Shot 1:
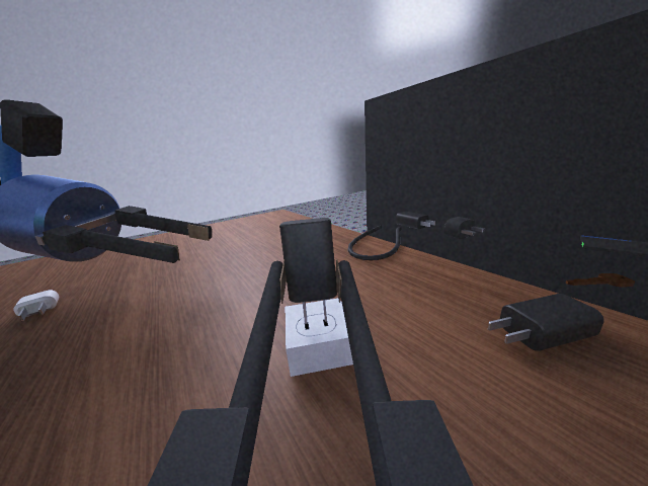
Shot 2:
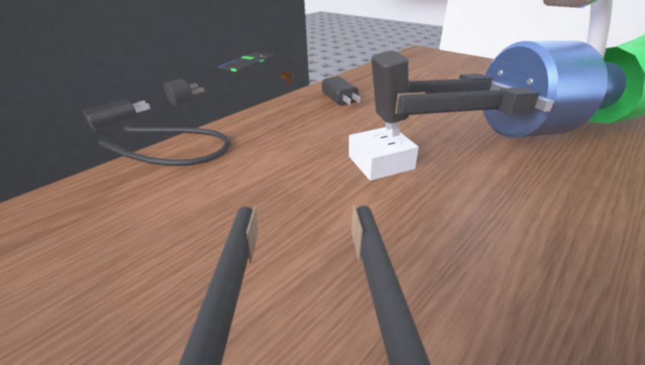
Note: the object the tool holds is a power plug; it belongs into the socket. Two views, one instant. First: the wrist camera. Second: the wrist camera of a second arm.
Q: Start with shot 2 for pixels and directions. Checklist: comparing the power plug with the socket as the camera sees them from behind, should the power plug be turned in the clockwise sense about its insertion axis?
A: No

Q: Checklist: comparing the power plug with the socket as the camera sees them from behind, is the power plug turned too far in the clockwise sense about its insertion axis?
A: Yes

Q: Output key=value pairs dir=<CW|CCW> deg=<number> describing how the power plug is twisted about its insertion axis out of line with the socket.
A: dir=CW deg=6

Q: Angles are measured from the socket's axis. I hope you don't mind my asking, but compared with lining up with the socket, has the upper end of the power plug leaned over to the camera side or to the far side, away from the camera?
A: Camera side

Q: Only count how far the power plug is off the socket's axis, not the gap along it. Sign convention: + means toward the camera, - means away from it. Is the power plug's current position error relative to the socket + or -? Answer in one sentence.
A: The error is -.

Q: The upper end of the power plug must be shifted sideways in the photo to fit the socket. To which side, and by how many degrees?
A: Right, 8°

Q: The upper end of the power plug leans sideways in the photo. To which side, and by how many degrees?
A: Left, 8°

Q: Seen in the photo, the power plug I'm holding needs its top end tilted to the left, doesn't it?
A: No

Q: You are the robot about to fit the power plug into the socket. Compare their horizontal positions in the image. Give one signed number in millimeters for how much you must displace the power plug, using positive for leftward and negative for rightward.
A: +4 mm

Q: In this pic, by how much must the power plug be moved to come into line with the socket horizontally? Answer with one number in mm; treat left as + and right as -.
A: +4 mm

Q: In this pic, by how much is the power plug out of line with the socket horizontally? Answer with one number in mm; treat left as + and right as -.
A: -4 mm
